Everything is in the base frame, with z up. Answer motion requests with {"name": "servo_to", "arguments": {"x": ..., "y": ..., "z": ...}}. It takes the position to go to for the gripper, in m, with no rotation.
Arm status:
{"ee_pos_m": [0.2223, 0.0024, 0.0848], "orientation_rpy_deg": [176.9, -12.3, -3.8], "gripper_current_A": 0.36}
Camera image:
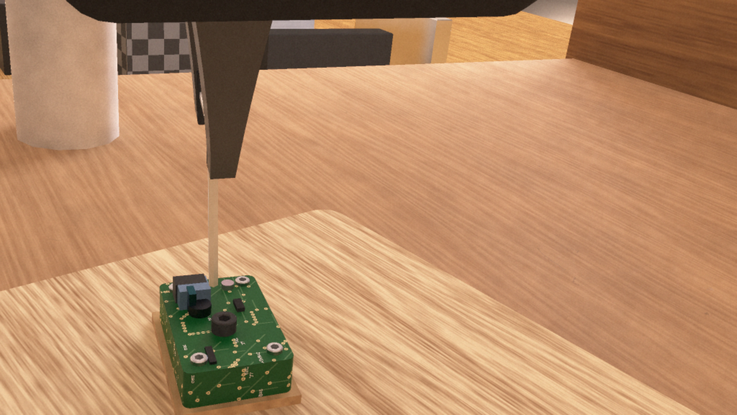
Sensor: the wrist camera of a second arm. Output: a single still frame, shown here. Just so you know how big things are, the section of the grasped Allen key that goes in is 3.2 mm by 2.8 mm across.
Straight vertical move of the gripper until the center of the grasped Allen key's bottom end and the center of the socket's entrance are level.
{"name": "servo_to", "arguments": {"x": 0.2223, "y": 0.0024, "z": 0.0718}}

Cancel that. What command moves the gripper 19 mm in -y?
{"name": "servo_to", "arguments": {"x": 0.2223, "y": -0.0166, "z": 0.0848}}
